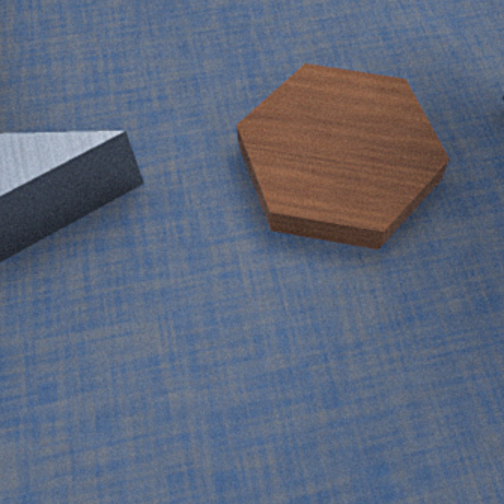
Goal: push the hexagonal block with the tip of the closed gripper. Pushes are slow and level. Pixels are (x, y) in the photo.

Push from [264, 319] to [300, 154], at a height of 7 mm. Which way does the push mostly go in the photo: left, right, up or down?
up

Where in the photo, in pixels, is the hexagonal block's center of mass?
[340, 152]

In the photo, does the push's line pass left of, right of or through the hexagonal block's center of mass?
Left of it

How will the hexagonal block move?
It slides, and turns clockwise by about 25° (seen from above).
